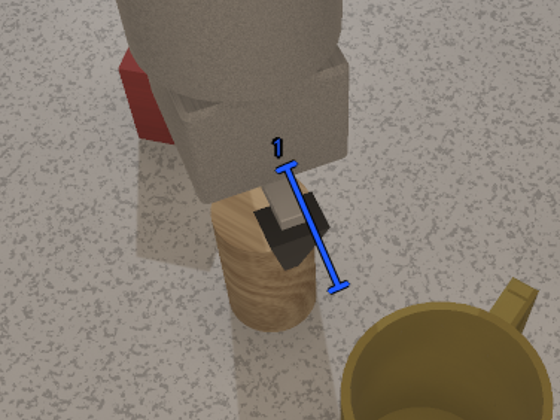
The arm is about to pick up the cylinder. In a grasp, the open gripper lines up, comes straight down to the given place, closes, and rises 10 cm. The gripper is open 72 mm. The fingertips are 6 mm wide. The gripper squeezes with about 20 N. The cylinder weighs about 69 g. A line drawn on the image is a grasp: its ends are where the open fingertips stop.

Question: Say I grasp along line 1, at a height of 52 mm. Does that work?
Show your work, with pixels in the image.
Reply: Open fingertips: [286, 167] and [338, 287]
Way in: clear.
The fingers overlap it by 21 mm from their tips.
They meet a corner or a slope.
That's too steep for friction to hold.
Answer: No
